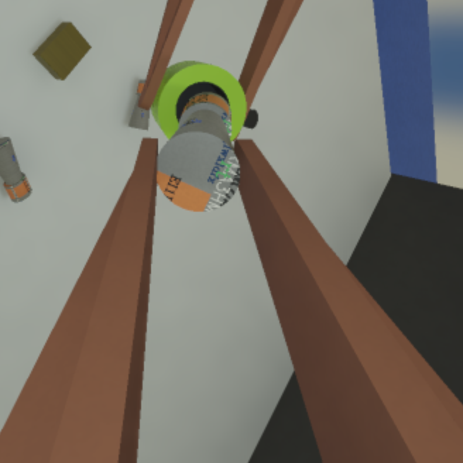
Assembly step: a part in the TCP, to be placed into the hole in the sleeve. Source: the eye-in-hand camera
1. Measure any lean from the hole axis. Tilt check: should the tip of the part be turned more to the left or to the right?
left

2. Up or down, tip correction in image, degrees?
Down 6.3°

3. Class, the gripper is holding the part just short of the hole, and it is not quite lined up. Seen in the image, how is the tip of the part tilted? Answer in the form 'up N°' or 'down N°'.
up 6.3°

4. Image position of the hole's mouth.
(203, 109)

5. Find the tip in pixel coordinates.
(207, 114)

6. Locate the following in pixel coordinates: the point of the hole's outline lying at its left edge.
(176, 110)

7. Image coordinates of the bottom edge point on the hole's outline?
(202, 135)

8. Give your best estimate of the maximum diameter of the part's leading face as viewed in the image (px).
46

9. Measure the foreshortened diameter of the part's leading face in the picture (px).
43

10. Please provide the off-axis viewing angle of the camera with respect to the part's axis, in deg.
17.2

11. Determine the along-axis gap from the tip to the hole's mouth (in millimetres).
3

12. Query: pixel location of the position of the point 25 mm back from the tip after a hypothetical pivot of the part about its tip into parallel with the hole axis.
(228, 129)

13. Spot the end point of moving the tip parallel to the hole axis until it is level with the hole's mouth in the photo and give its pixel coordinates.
(205, 113)
